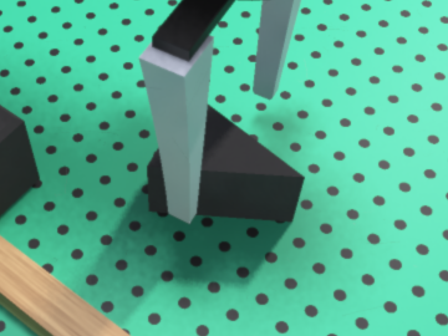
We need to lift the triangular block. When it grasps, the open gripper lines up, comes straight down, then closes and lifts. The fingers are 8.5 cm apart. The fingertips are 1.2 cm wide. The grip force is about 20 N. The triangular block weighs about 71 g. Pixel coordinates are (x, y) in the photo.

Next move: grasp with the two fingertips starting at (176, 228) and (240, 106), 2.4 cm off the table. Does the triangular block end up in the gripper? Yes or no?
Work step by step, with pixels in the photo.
Way in: clear.
The fingers overlap it by 1.8 cm from their tips.
Width at the pads: 4.0 cm
Once gripped, the pads press on it about 20° from head-on.
Weight: about 71 g
Center of mass: (211, 168), 0.1 cm horizontally from the middle of where it's gripped
The pads can hold that.
Answer: Yes
